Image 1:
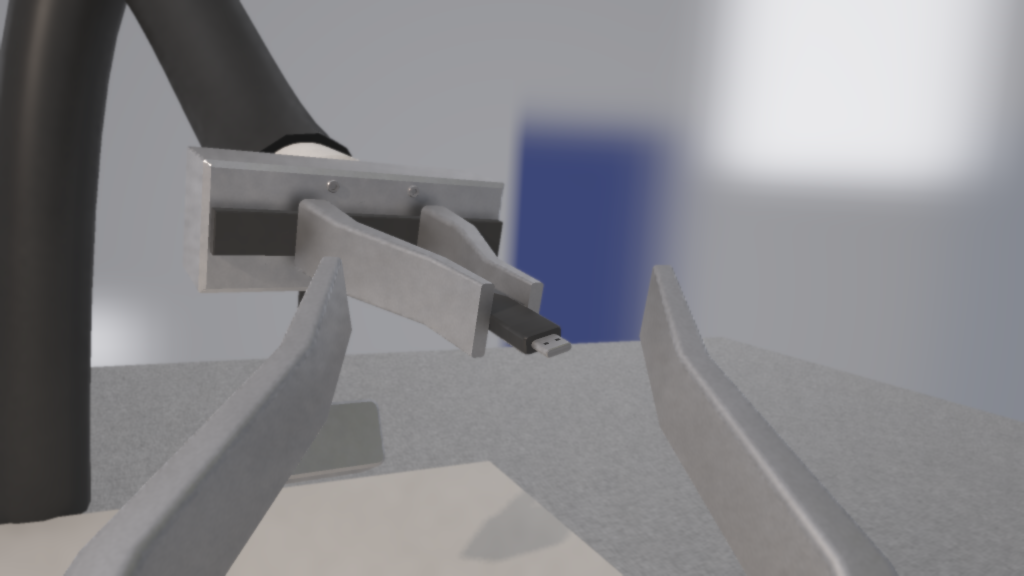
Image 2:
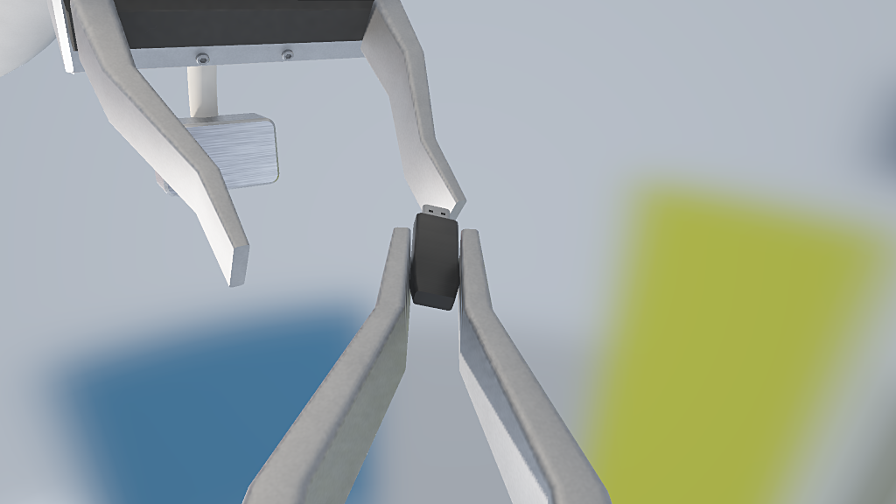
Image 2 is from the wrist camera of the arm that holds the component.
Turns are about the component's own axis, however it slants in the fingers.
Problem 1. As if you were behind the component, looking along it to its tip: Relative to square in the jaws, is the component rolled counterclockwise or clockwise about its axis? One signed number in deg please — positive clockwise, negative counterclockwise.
+13
